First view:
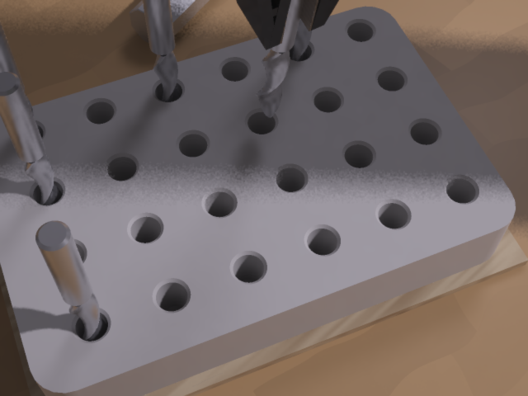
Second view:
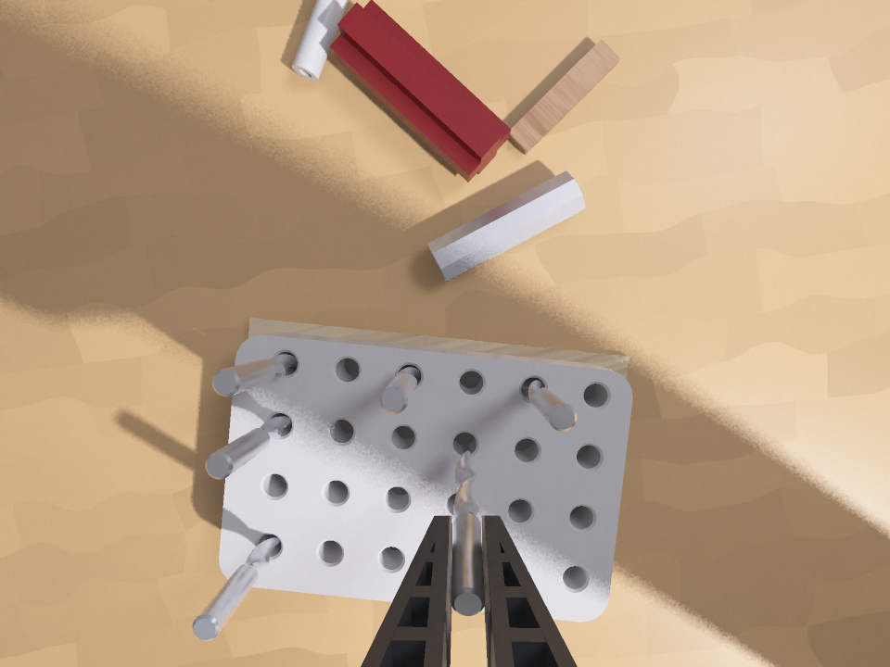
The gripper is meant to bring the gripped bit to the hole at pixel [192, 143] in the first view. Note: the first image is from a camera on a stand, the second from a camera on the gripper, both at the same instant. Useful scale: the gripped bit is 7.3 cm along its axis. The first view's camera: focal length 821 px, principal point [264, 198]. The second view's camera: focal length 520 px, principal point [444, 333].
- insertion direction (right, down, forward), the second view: [0.01, -0.04, 1.00]
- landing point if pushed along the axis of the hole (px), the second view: [465, 452]
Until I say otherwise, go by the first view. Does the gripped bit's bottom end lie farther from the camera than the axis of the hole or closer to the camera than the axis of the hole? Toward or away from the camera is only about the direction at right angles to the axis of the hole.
farther
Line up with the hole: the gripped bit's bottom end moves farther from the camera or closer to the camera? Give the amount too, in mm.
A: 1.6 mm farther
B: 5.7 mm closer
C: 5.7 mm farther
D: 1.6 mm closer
B
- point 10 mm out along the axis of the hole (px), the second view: [400, 444]
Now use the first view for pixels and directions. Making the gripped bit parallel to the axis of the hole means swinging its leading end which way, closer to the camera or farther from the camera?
closer
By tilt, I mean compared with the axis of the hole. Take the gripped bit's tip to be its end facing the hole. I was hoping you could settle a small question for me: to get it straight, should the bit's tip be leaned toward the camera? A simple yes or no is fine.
Yes
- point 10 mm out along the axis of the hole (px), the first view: [191, 126]
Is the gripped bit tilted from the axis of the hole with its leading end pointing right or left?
left
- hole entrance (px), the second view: [403, 438]
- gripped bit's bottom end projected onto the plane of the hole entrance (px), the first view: [266, 127]
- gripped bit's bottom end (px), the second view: [466, 460]
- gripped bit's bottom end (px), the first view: [266, 106]
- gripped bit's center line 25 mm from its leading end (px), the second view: [466, 496]
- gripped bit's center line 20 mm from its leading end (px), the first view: [272, 76]
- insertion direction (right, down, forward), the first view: [-0.01, 0.52, 0.85]
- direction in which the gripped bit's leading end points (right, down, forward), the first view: [-0.09, 0.36, 0.93]
